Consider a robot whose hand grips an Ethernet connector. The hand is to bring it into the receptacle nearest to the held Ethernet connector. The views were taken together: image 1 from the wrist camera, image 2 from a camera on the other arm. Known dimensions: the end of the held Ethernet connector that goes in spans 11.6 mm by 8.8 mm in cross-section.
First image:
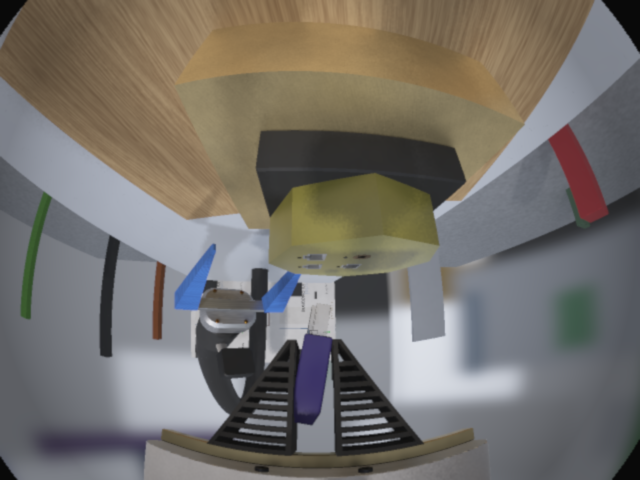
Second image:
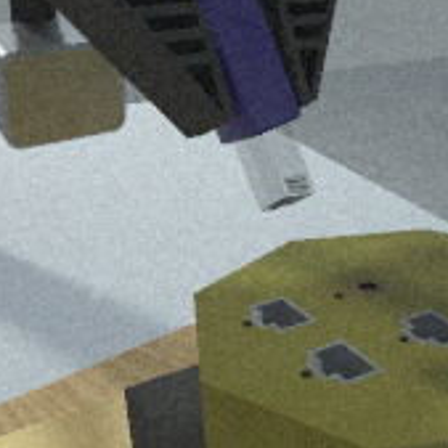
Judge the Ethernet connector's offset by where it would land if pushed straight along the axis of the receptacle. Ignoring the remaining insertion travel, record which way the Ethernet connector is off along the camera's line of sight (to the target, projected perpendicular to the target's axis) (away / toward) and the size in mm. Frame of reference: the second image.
Away, 2 mm

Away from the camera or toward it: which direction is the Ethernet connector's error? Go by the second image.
Away from the camera.

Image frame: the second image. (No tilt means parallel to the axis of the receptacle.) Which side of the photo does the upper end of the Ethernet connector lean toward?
The left.

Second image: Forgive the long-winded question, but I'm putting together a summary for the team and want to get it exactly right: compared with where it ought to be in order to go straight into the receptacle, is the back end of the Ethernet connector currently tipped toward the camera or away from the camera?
Away

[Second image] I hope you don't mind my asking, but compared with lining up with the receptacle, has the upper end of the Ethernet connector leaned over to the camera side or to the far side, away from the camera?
Far side

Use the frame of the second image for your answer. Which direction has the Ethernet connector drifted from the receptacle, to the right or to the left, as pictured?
It has drifted to the right.

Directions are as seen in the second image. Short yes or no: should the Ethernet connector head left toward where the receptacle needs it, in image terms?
Yes

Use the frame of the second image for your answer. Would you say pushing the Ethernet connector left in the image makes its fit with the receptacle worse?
No
